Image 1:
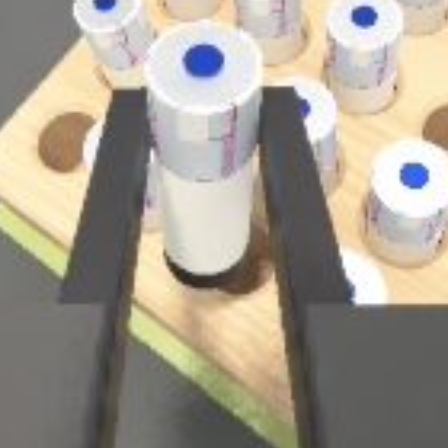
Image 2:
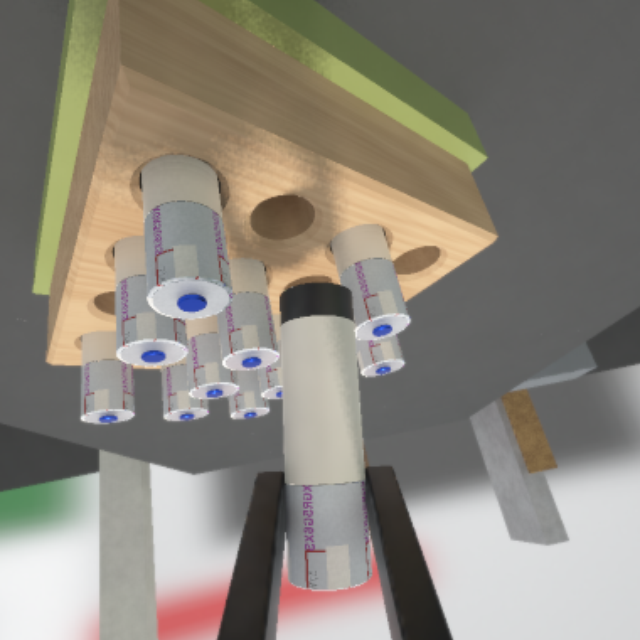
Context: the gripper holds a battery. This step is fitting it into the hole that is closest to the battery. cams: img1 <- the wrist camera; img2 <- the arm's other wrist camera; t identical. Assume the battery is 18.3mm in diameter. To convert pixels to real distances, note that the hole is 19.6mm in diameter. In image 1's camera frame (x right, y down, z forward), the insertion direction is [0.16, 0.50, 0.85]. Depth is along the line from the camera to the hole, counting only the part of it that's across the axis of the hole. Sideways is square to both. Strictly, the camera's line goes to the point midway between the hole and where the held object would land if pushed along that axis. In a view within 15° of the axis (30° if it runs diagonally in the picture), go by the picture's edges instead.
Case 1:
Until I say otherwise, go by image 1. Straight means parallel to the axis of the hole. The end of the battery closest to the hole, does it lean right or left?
It leans left.

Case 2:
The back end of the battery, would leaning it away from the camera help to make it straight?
No

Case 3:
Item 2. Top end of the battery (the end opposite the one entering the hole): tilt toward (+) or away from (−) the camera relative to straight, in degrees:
-5°

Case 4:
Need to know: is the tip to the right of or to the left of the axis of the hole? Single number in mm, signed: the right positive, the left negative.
-6.7

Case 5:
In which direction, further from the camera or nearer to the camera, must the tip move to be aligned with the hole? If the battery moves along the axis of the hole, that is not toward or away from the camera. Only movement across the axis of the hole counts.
Further

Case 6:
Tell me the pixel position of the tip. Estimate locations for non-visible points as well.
(205, 250)

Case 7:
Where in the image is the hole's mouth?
(237, 254)

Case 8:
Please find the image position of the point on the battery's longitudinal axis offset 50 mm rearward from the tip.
(204, 119)

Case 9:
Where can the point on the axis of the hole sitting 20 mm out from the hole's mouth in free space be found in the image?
(228, 229)

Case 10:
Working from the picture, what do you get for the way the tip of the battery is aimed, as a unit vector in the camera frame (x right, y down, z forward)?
[0.02, 0.63, 0.78]

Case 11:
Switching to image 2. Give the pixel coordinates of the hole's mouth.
(283, 224)

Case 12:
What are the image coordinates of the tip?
(315, 295)

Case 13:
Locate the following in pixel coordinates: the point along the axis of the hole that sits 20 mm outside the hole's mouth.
(295, 281)

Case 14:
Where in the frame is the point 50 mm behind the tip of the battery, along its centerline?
(326, 504)

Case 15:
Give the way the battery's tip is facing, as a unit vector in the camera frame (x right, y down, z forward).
[-0.05, -0.97, 0.22]

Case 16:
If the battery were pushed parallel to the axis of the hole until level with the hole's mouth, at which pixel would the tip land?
(295, 203)

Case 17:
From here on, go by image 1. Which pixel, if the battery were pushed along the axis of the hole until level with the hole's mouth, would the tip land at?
(222, 285)
